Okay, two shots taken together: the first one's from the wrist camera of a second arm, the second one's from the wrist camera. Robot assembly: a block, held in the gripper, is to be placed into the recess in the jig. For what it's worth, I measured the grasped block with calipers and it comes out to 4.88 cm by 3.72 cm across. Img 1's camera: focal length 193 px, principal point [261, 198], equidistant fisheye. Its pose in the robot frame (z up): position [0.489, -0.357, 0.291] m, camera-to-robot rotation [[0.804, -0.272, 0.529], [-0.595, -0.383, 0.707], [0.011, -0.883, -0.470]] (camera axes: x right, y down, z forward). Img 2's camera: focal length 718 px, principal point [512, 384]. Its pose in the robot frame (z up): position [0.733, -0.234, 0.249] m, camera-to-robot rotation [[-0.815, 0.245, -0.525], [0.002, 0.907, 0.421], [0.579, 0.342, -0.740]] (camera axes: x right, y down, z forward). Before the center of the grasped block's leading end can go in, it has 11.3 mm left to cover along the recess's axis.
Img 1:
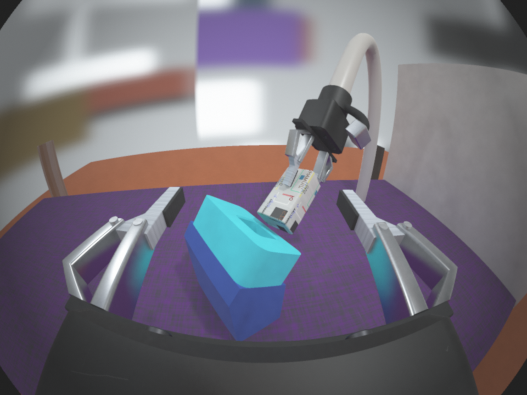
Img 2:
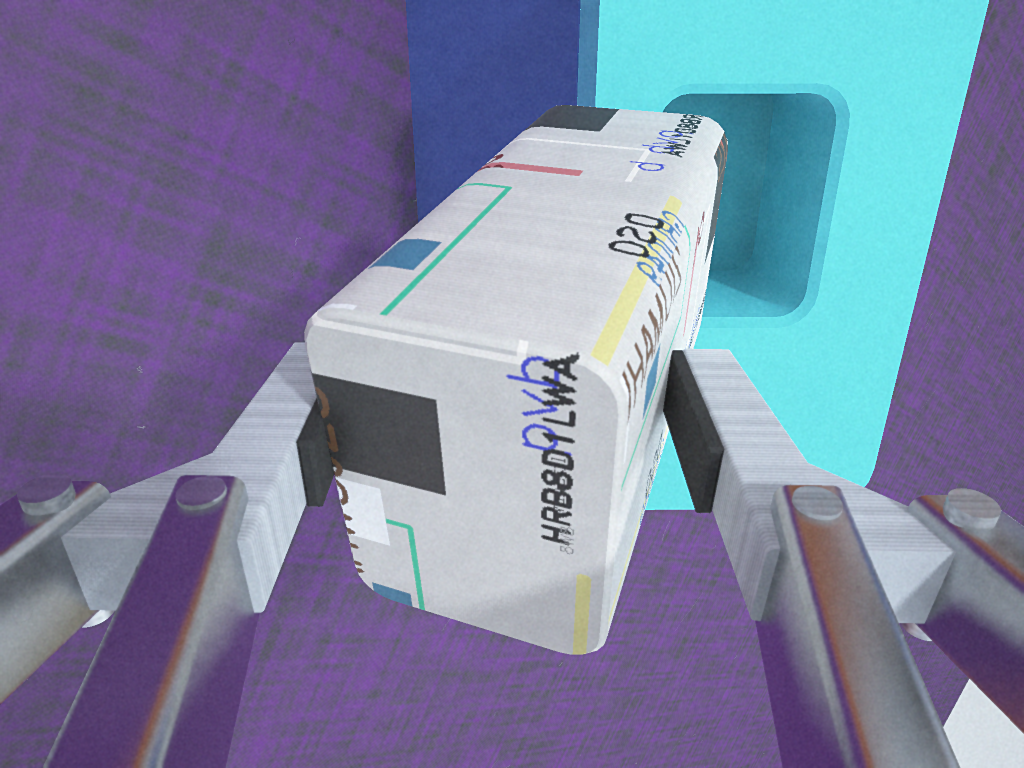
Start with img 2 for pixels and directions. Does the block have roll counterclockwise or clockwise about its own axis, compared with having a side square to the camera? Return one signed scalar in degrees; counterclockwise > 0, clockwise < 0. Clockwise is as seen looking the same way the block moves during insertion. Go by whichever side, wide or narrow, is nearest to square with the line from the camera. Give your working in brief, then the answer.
Across its tip, its midline runs from [540, 220] to [709, 241]
Square to the camera, that would run from [548, 188] to [697, 273]
So it's rolled about 24° counterclockwise
Answer: 24
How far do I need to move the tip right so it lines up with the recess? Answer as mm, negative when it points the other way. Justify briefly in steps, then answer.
Tip at [622, 230], recess at [738, 214]
Gap along the axis ≈ 11.3 mm
Pushed straight in, it lands at [615, 218]
Its miss has a component of 122.8 px left
Scale that way ≈ 4.52 px/mm
Offset = 122.8 / 4.52 = 27.2 mm
Answer: 27.2
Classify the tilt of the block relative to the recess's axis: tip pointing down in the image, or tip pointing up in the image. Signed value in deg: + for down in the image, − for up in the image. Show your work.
Tip at [622, 230]
50 mm back along its center line: [547, 358]
If it were straight, that would be at [671, 309]
The difference has a component of 59.1 px down in the image
At about 6.28 px/mm, that's 59.1 / 6.28 = 9.4 mm
Its back end leans asin(9.4 / 50) = 11° that way, so its tip points up in the image
Answer: -11
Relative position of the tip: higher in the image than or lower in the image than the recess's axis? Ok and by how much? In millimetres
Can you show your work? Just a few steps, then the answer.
Tip at [622, 230], recess at [738, 214]
Gap along the axis ≈ 11.3 mm
Pushed straight in, it lands at [615, 218]
Its miss has a component of 4.6 px down in the image
Scale that way ≈ 4.57 px/mm
Offset = 4.6 / 4.57 = 1.0 mm
Answer: lower, 1.0 mm
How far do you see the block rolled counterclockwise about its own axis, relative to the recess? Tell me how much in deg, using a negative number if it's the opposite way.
-1
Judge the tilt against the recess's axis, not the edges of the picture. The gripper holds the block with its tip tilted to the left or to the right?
The tip is tilted to the right.
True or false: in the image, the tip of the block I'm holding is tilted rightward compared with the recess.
True
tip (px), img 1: [274, 223]
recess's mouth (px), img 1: [257, 227]
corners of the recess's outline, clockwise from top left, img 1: [235, 214], [256, 221], [279, 239], [259, 235]
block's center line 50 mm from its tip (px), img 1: [293, 194]
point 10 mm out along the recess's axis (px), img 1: [261, 220]
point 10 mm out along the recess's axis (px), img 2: [752, 224]
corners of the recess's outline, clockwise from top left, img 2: [662, 93], [845, 93], [804, 319], [644, 320]
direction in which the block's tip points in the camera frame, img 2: [0.35, -0.56, 0.75]
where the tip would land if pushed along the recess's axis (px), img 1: [270, 230]
